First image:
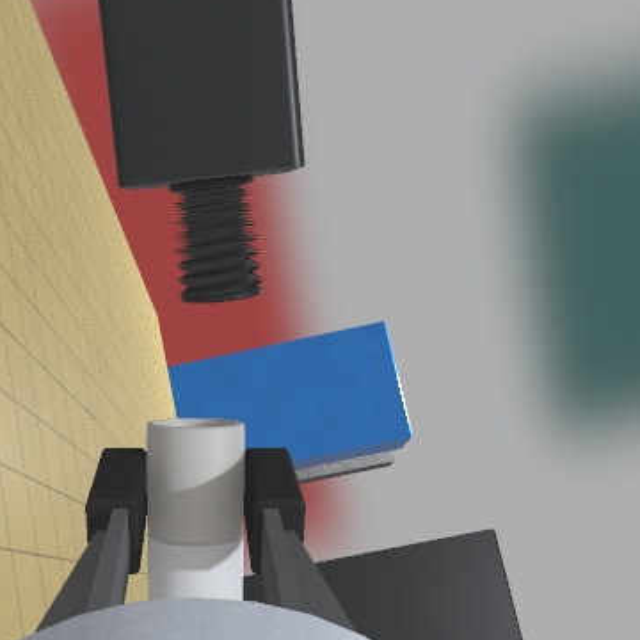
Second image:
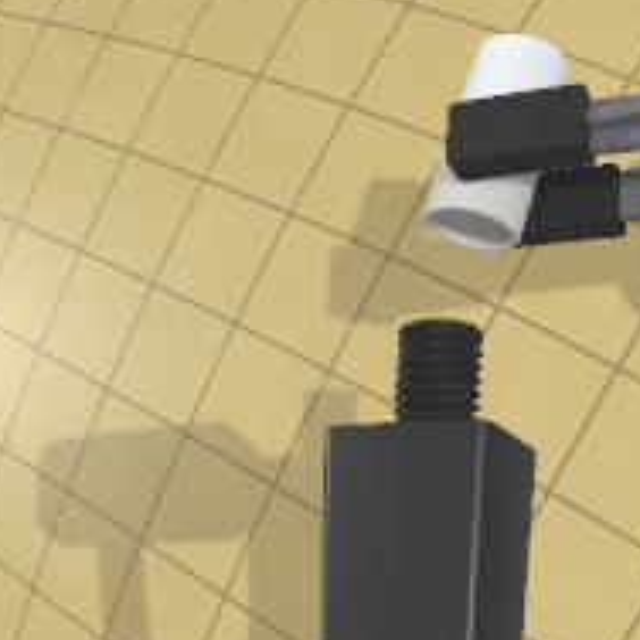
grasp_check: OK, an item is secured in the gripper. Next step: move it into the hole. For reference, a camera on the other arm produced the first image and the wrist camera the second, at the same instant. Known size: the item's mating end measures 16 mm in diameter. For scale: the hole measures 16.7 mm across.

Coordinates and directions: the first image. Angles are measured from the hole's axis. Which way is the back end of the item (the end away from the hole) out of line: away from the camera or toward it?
Toward it

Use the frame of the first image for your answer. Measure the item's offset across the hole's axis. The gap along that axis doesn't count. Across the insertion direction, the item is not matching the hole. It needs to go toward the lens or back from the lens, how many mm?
Back from the lens, 2.4 mm.

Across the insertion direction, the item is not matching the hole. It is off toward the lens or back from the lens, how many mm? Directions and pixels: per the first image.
Toward the lens, 2.4 mm.

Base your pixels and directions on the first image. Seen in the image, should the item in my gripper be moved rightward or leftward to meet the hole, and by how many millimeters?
Leftward, 4.9 mm

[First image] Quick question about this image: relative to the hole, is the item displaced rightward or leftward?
It's displaced rightward.

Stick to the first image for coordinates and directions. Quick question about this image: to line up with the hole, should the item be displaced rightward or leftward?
It should be displaced leftward.

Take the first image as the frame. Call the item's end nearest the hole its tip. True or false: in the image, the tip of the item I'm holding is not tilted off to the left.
True
